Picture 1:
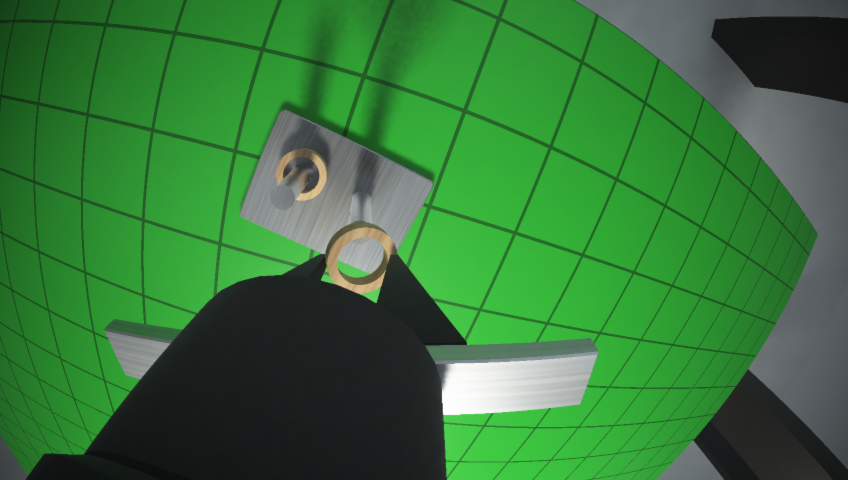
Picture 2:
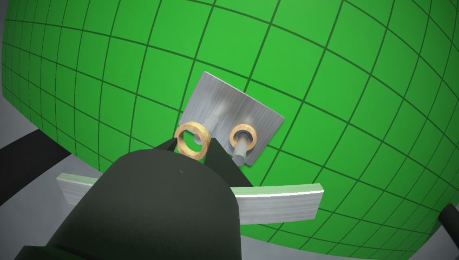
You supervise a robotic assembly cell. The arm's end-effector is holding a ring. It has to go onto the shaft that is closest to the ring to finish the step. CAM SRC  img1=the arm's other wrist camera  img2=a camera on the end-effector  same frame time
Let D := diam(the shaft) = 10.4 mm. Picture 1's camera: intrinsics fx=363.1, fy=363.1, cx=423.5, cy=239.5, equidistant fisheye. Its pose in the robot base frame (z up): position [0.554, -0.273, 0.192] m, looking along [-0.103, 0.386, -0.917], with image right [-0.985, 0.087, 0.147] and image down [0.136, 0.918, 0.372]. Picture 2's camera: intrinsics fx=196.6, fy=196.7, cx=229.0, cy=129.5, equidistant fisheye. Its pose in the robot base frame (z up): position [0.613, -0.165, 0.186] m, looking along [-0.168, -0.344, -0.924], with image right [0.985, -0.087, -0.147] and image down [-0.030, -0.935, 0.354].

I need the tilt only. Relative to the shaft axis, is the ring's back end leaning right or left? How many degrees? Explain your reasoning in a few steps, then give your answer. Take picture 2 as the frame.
Leading end at [194, 139]
10 mm back along its center line: [187, 144]
If it were straight, that would be at [190, 145]
The difference has a component of 3.1 px left
At about 1.41 px/mm, that's 3.1 / 1.41 = 2.2 mm
Its back end leans asin(2.2 / 10) = 13° that way, so its leading end points right
Final answer: Left, 13°
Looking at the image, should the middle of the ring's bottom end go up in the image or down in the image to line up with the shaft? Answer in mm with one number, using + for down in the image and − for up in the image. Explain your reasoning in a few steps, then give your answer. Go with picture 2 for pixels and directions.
Leading end at [194, 139], shaft at [199, 138]
Gap along the axis ≈ 12.3 mm
Pushed straight on, it lands at [199, 133]
Its miss has a component of 5.5 px up in the image
Scale that way ≈ 1.2 px/mm
Offset = 5.5 / 1.2 = 4.6 mm
Final answer: 4.6
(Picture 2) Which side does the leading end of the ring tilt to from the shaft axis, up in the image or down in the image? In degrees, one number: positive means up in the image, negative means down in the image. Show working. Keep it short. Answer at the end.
Leading end at [194, 139]
10 mm back along its center line: [187, 144]
If it were straight, that would be at [190, 145]
The difference has a component of 0.2 px up in the image
At about 1.36 px/mm, that's 0.2 / 1.36 = 0.1 mm
Its back end leans asin(0.1 / 10) = 1° that way, so its leading end points down in the image
Final answer: -1
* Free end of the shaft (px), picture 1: [359, 232]
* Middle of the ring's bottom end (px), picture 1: [359, 254]
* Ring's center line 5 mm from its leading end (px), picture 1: [362, 260]
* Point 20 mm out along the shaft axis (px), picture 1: [358, 252]
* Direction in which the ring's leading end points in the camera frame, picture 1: [-0.36, -0.36, 0.86]
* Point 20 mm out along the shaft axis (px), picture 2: [191, 150]
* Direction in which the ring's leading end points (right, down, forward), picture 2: [0.36, -0.32, 0.88]
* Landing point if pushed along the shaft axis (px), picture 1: [360, 242]
